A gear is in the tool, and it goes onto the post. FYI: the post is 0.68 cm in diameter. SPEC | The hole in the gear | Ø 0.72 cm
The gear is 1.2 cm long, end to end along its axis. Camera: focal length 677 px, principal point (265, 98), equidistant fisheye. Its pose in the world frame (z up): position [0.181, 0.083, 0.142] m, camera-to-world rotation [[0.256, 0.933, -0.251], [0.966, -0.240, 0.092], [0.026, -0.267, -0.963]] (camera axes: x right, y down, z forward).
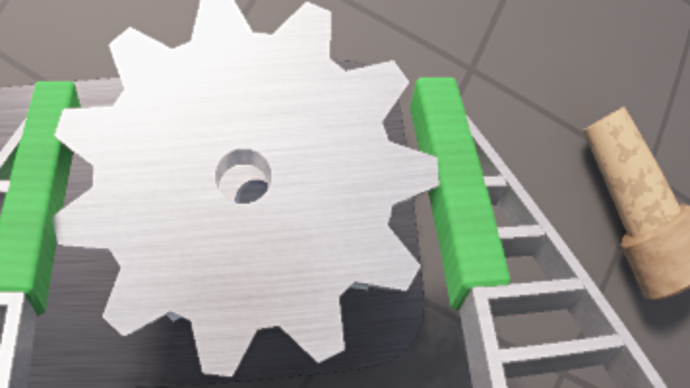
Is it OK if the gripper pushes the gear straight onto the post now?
No. Move the gear 2 mm right. Then guide it straight on.
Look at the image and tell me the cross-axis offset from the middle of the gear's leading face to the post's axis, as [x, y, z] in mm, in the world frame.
[0.7, 1.7, 0.0]
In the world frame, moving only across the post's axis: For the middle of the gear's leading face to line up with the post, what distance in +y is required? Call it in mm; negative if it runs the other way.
2
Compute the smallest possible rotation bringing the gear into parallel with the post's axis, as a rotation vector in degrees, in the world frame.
[0, 0, 0]
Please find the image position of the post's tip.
(256, 199)
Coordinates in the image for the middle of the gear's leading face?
(243, 188)
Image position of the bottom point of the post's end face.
(256, 216)
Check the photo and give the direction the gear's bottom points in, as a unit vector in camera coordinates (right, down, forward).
[-0.03, 0.27, 0.96]
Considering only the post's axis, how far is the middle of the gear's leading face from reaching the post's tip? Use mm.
Unclear when looking along the axis: roughly 9 to 21 mm. A side view would settle it.
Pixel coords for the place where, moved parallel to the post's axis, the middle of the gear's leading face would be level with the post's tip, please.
(244, 198)
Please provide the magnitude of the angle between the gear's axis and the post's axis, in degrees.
0
